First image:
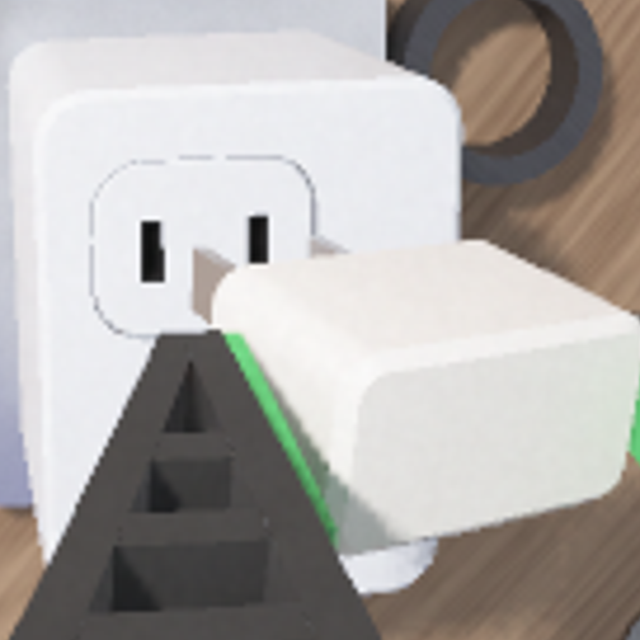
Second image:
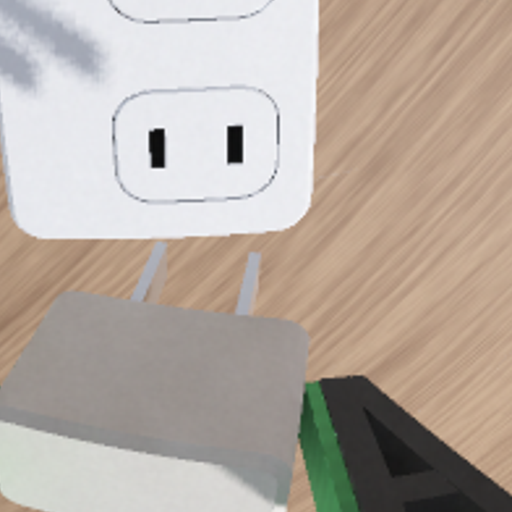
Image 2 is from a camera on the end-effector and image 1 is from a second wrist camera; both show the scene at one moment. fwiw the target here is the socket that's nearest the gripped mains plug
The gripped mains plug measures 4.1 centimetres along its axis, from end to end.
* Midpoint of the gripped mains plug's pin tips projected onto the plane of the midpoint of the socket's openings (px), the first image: [205, 209]

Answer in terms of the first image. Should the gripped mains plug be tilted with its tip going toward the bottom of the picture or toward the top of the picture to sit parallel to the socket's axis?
Down

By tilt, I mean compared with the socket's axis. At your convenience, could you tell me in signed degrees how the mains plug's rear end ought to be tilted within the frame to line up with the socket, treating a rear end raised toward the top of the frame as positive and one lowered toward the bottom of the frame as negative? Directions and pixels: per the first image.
+2°
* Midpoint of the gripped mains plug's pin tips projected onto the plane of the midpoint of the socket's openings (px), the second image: [197, 171]
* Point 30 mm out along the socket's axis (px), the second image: [210, 258]

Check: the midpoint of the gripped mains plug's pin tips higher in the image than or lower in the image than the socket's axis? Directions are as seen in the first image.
Higher

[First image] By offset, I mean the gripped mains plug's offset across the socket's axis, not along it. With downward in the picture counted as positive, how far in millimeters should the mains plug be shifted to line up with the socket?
+4.7 mm
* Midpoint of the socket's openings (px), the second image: [196, 147]
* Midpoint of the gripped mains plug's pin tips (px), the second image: [207, 264]

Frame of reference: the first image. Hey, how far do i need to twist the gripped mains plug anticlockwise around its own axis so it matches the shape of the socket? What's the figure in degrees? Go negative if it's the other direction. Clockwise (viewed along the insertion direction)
+2
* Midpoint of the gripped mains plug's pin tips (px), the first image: [255, 270]
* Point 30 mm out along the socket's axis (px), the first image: [266, 330]

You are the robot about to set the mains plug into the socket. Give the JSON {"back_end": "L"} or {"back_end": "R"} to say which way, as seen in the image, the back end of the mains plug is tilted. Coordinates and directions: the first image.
{"back_end": "R"}

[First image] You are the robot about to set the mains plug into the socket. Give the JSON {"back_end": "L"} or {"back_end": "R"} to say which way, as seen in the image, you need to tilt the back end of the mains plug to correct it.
{"back_end": "L"}
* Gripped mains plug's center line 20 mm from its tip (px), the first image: [360, 341]
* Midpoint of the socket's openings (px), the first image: [205, 248]
